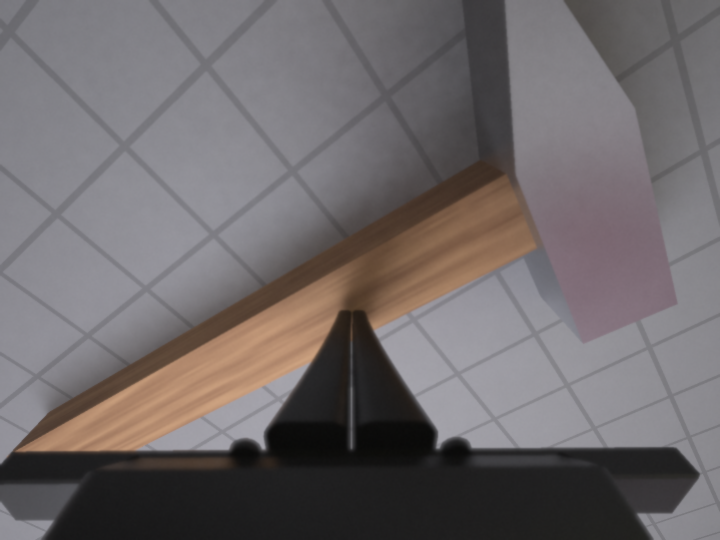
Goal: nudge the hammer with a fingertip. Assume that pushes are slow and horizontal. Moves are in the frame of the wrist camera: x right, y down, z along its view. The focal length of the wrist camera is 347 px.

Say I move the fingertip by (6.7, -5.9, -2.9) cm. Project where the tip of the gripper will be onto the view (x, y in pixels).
(640, 82)

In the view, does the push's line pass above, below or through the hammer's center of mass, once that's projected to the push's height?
Above it

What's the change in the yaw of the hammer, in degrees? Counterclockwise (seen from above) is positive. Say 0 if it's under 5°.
-37

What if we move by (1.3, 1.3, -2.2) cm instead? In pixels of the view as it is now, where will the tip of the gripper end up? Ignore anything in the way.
(402, 385)
